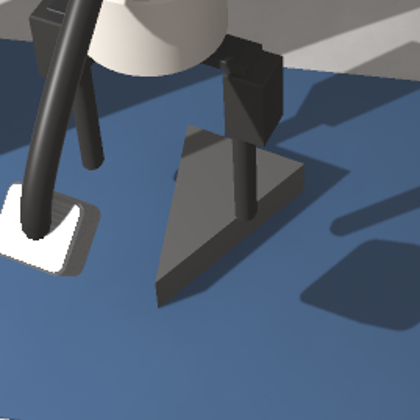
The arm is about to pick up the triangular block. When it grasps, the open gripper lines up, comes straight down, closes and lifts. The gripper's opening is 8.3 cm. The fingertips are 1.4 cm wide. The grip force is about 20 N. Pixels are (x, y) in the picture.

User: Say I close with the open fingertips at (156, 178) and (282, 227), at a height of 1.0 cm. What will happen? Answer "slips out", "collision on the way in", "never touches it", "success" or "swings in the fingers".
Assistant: success
